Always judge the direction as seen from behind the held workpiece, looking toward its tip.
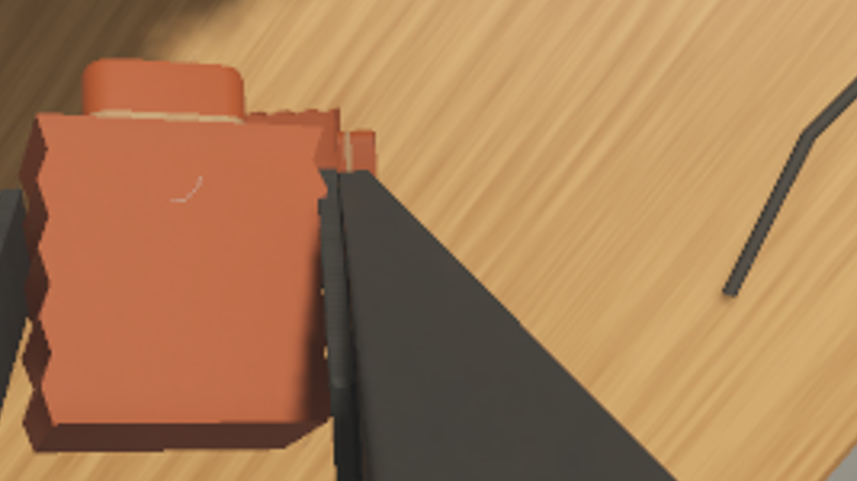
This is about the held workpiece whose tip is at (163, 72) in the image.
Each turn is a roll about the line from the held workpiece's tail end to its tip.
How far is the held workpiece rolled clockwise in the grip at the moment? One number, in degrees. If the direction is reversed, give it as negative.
17
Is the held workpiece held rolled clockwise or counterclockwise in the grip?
Clockwise
